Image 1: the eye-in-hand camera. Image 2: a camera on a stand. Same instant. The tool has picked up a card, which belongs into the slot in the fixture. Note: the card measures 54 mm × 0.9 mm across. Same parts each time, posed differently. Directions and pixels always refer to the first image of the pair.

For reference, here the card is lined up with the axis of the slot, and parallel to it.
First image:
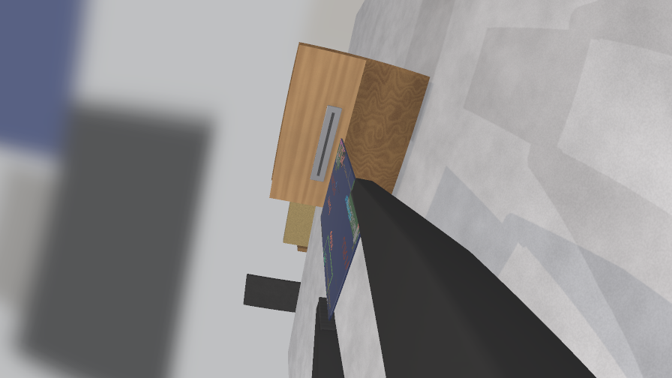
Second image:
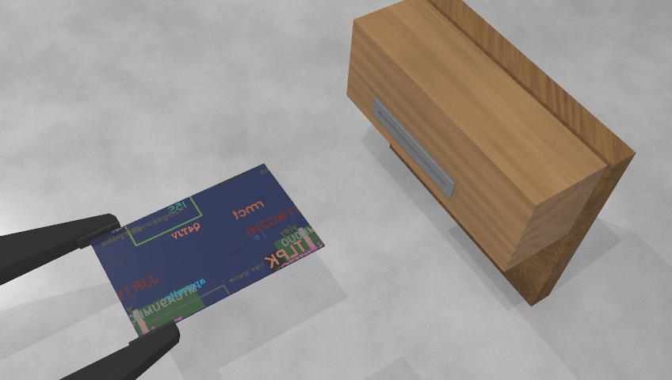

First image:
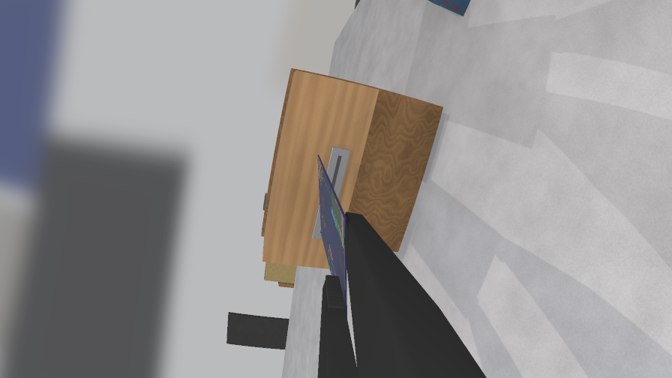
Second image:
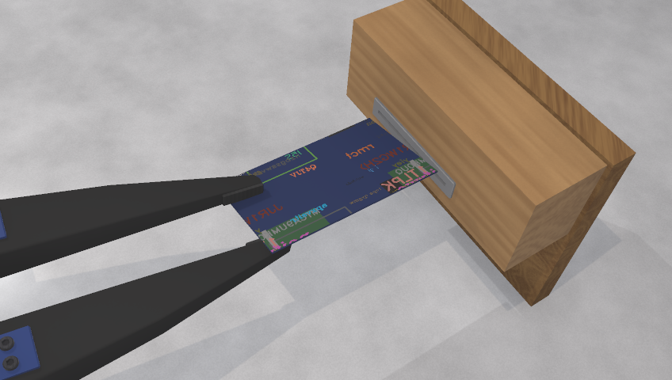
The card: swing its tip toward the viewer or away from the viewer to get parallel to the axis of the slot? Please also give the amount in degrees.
0 degrees
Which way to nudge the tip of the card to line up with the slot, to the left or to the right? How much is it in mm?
6.4 mm right
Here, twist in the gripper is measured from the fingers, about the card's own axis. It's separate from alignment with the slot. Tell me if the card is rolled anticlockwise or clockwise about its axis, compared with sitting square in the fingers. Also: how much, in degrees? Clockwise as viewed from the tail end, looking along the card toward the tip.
14 degrees anticlockwise
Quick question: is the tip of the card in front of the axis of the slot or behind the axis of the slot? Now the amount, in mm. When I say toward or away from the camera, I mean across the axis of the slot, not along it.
5.5 mm in front

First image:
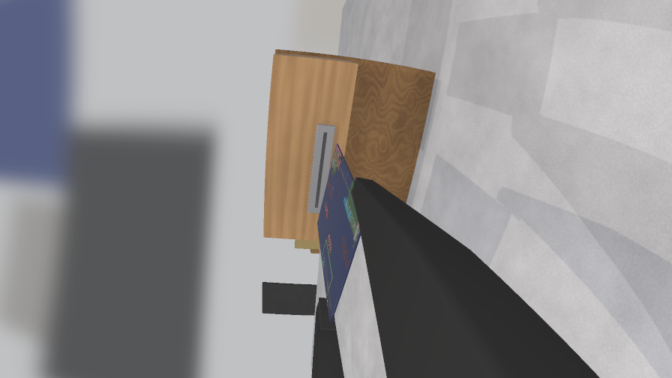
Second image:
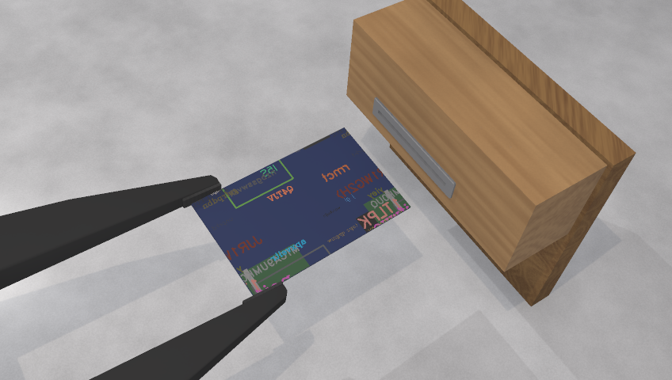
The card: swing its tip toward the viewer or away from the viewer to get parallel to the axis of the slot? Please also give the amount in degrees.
3 degrees toward
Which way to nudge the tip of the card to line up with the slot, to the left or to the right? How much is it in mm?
2.6 mm left
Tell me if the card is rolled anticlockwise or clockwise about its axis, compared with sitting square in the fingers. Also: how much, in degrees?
0 degrees
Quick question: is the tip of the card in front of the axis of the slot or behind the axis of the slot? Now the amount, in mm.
0.8 mm behind

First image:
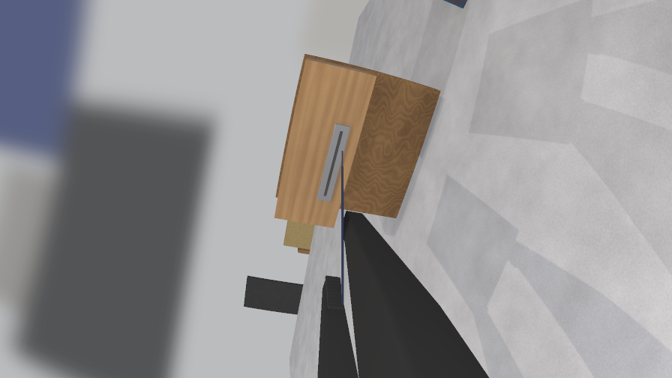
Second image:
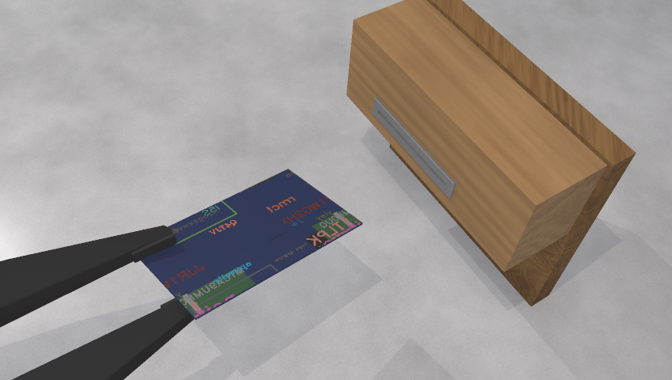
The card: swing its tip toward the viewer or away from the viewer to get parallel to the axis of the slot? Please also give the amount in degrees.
9 degrees toward
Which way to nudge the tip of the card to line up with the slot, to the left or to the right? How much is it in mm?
2.5 mm left
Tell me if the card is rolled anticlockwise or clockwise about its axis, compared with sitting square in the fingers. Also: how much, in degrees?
15 degrees anticlockwise
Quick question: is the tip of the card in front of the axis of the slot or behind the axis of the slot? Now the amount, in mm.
1.2 mm in front

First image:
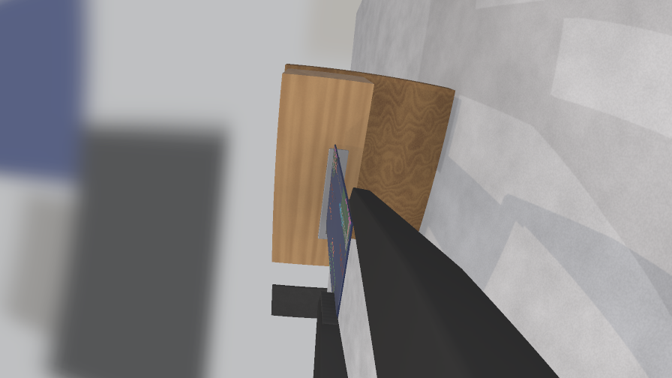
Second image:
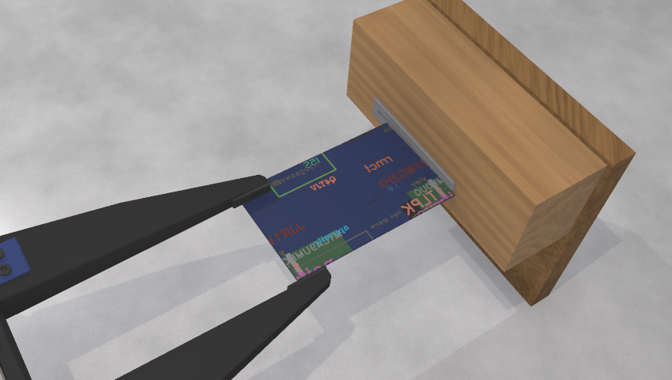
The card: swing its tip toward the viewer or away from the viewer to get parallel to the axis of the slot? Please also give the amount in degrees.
0 degrees
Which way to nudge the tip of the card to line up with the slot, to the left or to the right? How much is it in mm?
0.1 mm right
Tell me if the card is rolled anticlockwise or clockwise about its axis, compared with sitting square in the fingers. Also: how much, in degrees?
8 degrees anticlockwise
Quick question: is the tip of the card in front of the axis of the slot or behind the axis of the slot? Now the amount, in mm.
9.5 mm in front
